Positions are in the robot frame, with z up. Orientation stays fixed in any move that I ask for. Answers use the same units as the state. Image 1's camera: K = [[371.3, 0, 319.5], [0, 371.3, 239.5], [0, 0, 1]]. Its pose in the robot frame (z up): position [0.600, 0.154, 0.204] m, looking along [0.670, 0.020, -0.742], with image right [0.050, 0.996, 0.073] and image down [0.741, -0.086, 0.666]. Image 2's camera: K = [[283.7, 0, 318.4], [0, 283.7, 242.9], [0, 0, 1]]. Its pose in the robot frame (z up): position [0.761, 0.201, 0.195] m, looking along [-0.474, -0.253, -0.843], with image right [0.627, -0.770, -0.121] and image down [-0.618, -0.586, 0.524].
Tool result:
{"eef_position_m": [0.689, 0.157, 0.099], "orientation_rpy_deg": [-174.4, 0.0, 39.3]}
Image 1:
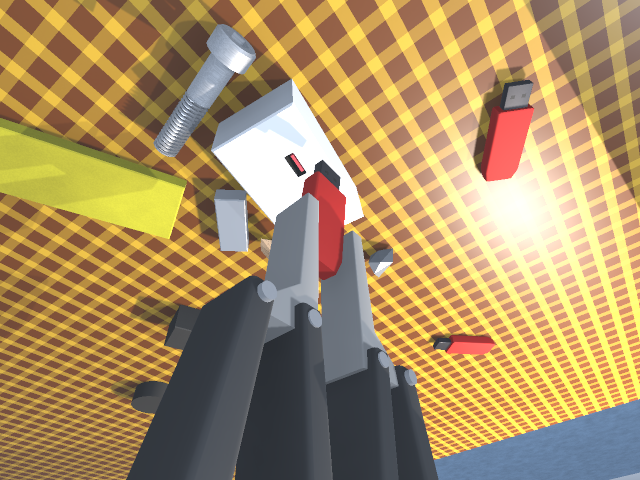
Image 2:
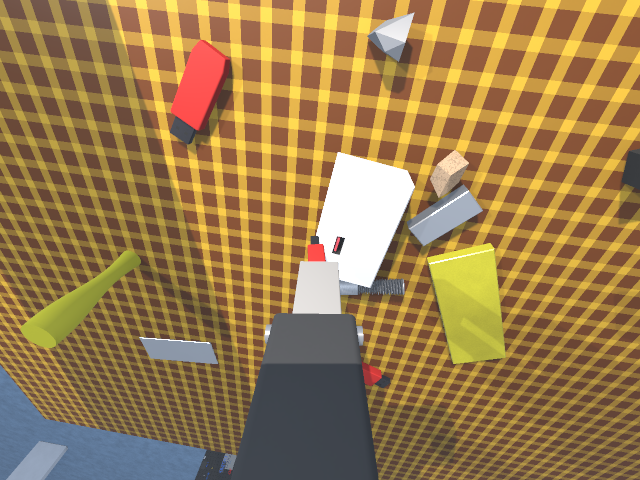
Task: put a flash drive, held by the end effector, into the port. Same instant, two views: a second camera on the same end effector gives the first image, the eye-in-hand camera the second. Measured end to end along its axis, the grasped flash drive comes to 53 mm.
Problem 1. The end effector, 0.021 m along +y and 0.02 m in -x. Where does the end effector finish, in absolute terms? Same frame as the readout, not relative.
[0.669, 0.178, 0.099]
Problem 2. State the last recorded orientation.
[-174.4, 0.0, 39.3]
